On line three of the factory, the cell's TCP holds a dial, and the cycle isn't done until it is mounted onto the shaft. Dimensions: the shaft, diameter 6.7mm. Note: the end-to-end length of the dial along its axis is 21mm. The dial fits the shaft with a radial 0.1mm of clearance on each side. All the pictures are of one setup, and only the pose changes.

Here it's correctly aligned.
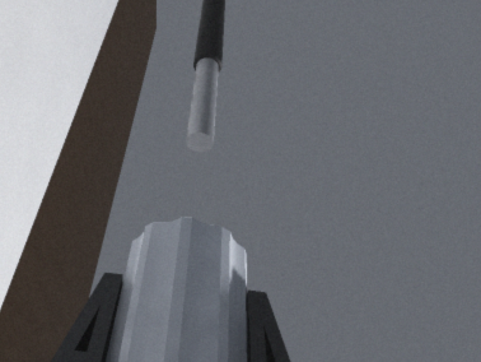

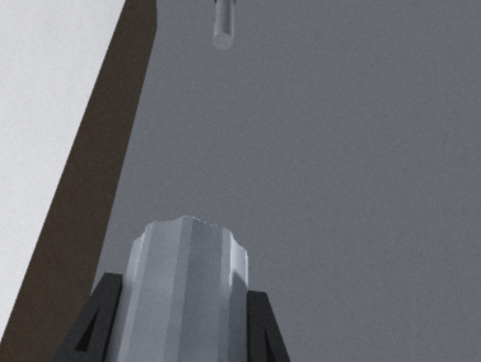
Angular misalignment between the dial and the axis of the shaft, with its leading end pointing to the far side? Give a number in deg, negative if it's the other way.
2
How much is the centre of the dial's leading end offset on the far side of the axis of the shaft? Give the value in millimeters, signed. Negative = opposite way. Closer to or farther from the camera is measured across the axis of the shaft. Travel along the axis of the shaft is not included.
0.5
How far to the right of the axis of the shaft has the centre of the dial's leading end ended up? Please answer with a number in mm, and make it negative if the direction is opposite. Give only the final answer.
-4.2
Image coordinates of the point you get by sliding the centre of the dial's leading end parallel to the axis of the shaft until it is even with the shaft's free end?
(210, 41)

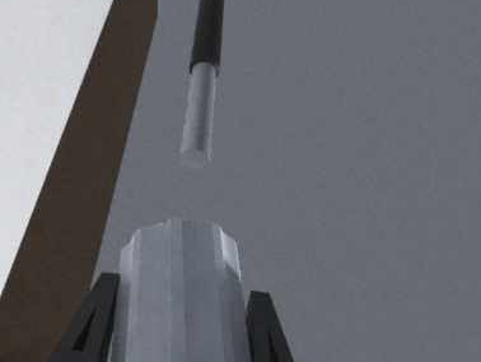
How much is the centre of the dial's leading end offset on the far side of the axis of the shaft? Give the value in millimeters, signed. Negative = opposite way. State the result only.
3.2
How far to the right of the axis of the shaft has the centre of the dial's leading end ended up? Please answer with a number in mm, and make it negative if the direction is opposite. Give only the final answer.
-1.0
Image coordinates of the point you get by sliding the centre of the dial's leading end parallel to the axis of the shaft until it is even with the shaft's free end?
(188, 168)

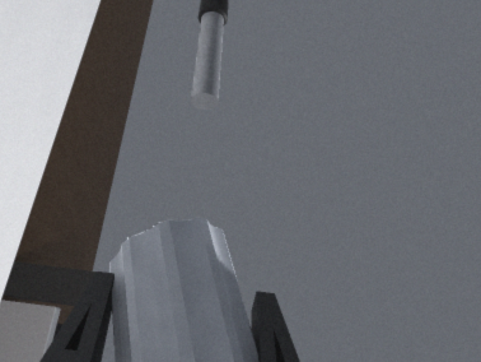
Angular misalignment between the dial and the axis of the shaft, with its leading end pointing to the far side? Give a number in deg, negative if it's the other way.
8
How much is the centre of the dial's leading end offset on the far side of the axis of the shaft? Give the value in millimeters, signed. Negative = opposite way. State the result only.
2.8
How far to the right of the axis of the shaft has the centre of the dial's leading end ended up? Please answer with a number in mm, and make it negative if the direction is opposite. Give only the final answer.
-3.9
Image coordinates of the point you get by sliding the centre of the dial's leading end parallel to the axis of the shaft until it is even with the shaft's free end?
(187, 106)

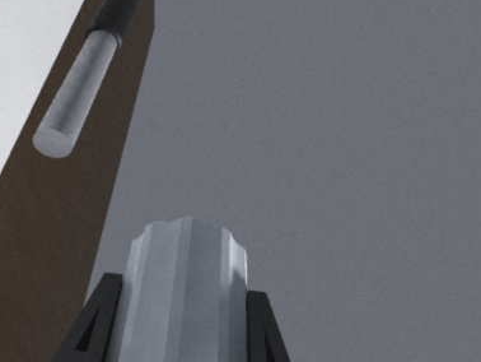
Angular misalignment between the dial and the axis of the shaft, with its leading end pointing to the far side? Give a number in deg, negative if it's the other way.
0
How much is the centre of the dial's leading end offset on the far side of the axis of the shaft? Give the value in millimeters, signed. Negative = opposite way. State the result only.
18.8
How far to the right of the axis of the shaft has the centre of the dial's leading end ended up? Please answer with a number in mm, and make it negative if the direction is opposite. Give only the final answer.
28.0
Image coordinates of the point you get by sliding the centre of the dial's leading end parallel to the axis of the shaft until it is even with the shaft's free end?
(189, 244)

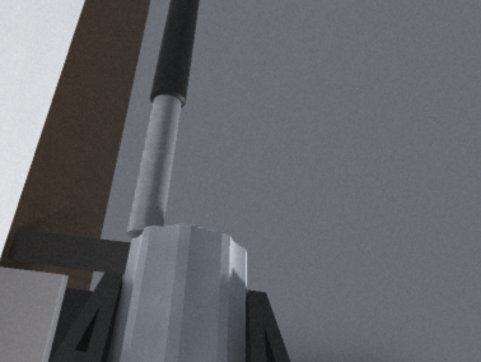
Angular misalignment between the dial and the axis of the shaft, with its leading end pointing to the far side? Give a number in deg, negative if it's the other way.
5
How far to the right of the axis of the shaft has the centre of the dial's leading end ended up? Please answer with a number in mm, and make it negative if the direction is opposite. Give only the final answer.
8.6
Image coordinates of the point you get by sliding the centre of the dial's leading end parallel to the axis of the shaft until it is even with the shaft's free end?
(189, 240)

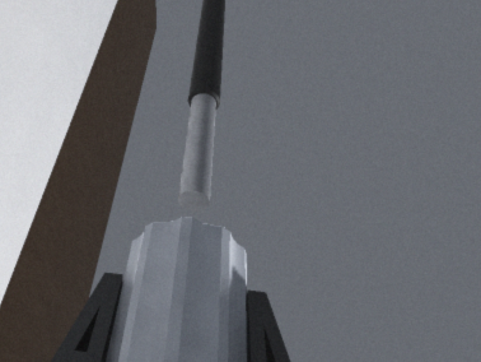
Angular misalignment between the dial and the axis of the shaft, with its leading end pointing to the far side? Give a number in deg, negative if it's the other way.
0
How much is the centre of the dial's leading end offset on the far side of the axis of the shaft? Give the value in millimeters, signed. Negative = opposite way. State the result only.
0.1
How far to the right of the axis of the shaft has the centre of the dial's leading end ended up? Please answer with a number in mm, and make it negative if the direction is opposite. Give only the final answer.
0.0
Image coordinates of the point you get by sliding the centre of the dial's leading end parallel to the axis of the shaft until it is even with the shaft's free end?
(193, 201)

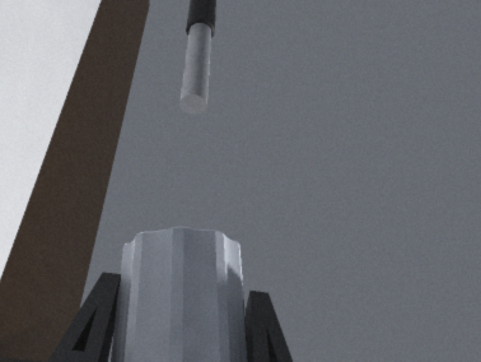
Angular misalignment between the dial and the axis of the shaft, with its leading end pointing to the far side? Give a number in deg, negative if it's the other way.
-10
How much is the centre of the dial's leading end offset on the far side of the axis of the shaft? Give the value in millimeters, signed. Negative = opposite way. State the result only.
5.0
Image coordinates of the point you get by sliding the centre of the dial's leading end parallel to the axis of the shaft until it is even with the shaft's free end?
(193, 119)
